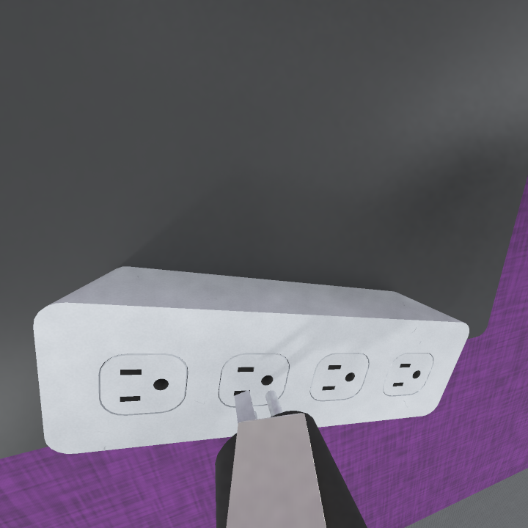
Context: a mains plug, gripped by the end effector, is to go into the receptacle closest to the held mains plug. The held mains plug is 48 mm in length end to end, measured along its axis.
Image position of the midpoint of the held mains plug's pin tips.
(257, 399)
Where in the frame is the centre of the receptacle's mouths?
(254, 380)
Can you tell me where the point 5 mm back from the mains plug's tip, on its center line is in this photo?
(260, 410)
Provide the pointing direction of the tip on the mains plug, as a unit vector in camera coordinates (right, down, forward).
[-0.26, -0.26, 0.93]
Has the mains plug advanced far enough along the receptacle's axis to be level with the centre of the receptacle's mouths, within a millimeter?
No
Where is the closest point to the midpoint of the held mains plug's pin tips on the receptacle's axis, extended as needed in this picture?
(258, 395)
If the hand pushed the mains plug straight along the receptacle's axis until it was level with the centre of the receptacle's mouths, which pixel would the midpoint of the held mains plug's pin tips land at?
(254, 384)
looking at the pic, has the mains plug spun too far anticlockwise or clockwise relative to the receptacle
anticlockwise
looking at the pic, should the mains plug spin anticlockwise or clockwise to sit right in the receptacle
clockwise
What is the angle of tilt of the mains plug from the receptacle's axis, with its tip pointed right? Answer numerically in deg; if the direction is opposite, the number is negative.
-2
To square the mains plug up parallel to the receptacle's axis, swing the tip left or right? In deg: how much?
Right, 2°
